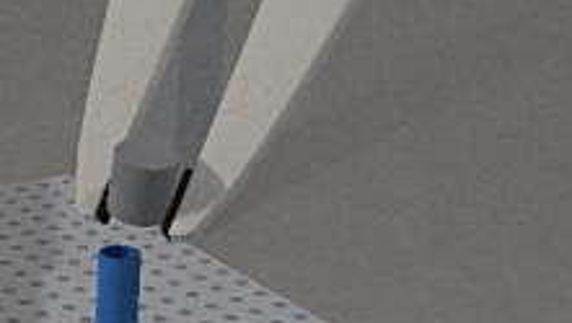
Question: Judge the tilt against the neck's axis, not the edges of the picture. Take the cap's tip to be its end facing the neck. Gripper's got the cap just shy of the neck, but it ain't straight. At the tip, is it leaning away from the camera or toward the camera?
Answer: Away
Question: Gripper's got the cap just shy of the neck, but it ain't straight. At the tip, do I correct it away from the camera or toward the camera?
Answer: Toward
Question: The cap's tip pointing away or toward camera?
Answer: away
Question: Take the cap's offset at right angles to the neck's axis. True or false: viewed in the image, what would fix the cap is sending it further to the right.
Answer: False
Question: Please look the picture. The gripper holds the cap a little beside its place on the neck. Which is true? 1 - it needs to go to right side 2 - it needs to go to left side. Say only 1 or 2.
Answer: 2
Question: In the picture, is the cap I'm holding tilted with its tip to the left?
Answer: Yes
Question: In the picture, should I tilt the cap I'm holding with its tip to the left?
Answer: No
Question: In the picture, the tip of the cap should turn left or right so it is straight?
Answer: right
